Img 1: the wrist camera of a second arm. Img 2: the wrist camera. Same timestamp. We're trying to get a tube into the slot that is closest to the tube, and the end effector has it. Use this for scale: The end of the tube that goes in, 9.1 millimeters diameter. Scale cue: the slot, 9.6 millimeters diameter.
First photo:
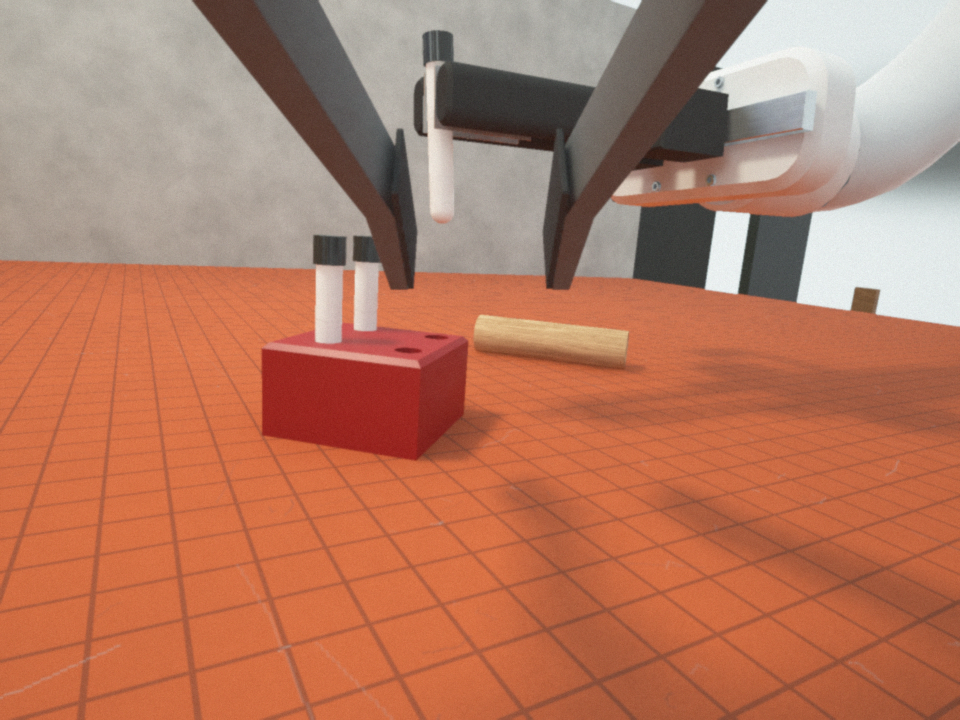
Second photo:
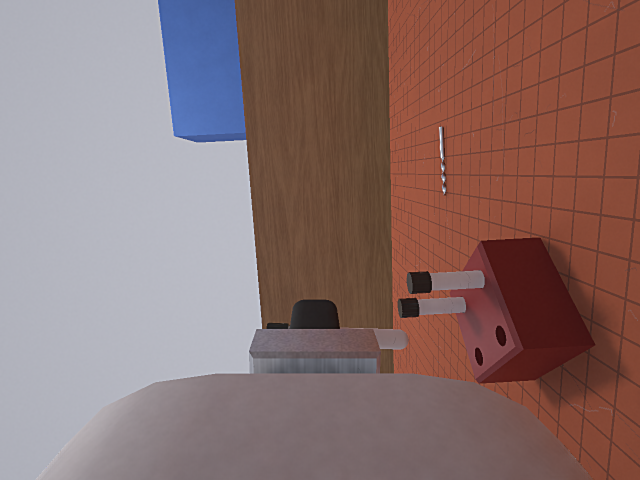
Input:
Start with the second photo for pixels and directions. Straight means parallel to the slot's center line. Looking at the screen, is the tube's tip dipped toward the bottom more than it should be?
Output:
Yes
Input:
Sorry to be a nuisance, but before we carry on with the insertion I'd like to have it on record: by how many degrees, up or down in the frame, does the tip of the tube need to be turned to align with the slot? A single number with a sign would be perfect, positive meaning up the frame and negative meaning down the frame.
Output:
+5.2°
